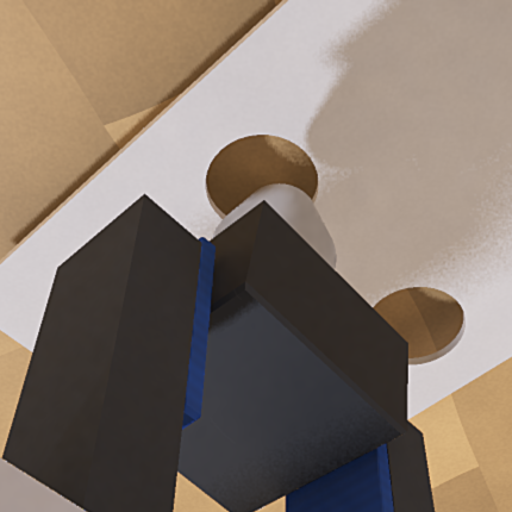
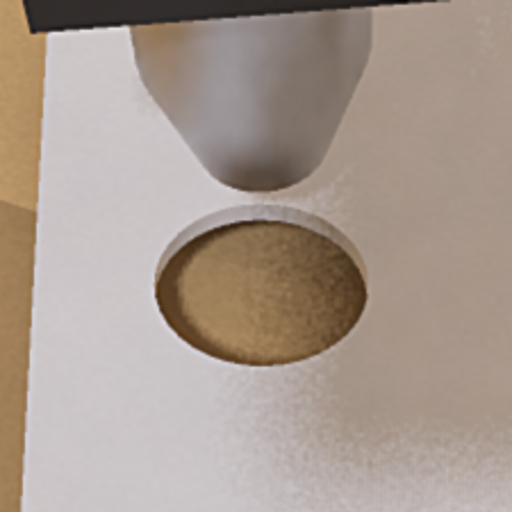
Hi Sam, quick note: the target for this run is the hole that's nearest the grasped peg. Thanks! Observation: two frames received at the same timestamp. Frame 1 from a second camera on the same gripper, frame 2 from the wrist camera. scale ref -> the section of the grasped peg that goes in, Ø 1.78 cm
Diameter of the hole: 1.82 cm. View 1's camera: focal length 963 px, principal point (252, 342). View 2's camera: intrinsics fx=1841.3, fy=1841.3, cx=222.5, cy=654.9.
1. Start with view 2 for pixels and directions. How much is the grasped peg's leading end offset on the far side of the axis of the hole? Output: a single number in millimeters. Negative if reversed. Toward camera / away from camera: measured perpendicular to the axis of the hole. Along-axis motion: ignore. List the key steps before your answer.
View 2: tip at (263, 139), hole at (261, 282)
View 1: tip at (280, 215), hole at (261, 185)
Let g be the gap along the axis, d the offset away from view 2's camera, and s the offset to the right in view 2
s ≈ -0.1 mm
In view 2 it looks 11.2 mm out along the axis: 0.67 g + 0.74 d = 11.2
In view 1 it looks 4.3 mm out along the axis: 0.52 g - 0.56 d + 0.65 s = 4.3
Solving: g = 12.5 mm, d = 3.8 mm
=> +3.8
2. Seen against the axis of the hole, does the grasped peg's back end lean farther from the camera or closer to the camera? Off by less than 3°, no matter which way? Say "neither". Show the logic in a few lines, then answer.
If it were straight, the grasped peg would be seen about 46° from end-on
It's seen about 42° from end-on
Its back end leans 46 - 42 = 4° closer to the camera, so its tip points farther from the camera
=> closer
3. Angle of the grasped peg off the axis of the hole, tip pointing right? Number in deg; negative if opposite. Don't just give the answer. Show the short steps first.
Tip at (263, 139)
10 mm back along its center line: (253, 48)
If it were straight, that would be at (264, 39)
The difference has a component of 10.9 px left
At about 13.31 px/mm, that's 10.9 / 13.31 = 0.8 mm
Its back end leans asin(0.8 / 10) = 5° that way, so its tip points right
=> +5
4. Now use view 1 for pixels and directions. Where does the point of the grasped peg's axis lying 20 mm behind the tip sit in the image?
(264, 296)
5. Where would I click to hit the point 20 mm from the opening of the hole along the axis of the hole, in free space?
(262, 257)
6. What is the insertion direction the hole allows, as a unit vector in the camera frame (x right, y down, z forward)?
[0.01, -0.65, 0.76]
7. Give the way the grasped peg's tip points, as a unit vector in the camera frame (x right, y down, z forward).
[0.13, -0.64, 0.76]
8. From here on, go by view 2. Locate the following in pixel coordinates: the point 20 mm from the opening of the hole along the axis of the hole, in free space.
(264, 101)
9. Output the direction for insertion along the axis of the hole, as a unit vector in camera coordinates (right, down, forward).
[0.01, 0.51, 0.86]
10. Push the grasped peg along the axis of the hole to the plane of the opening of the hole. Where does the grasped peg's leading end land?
(261, 249)
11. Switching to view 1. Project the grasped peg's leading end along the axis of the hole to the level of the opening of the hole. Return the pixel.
(279, 171)
